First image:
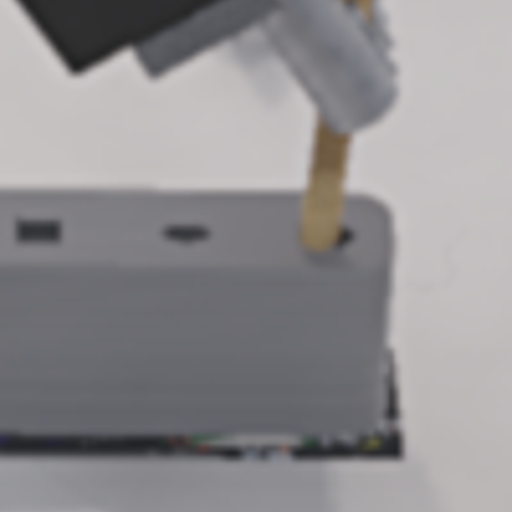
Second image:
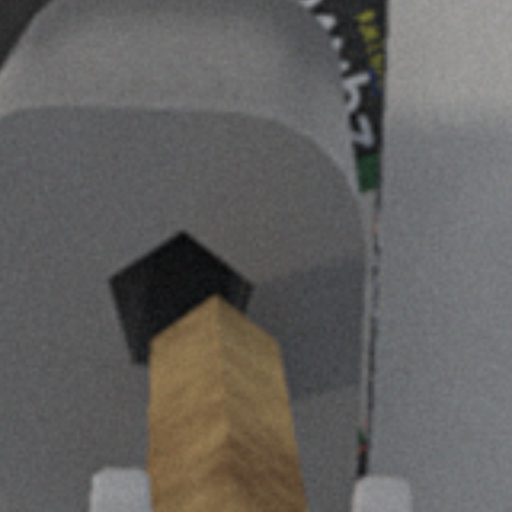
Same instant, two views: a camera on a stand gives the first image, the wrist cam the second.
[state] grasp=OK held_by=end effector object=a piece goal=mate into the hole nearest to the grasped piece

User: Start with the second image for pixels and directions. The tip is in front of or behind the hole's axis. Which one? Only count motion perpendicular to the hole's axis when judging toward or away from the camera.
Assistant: Behind
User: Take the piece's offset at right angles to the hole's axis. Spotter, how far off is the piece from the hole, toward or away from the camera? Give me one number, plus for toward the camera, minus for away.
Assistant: -2.7 mm
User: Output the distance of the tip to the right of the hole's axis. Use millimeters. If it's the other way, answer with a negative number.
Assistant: +2.2
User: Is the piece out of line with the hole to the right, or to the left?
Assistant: right
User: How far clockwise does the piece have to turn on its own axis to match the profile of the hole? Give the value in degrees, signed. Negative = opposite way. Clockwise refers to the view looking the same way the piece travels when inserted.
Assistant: +0.6
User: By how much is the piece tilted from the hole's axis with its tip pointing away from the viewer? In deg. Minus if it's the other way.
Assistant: +4.1
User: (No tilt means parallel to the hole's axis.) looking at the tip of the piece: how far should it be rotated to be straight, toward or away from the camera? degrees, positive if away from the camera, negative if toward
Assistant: -4.1°
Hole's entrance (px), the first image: (333, 235)
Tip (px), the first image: (316, 239)
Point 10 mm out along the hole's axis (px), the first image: (335, 186)
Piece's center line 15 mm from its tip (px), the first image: (326, 168)
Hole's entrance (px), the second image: (180, 305)
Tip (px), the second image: (214, 361)
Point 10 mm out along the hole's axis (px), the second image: (169, 380)
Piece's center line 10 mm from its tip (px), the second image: (219, 429)
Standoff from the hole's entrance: 0.4 mm
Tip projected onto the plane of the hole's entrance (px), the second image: (214, 358)
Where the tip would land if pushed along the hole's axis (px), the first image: (316, 241)
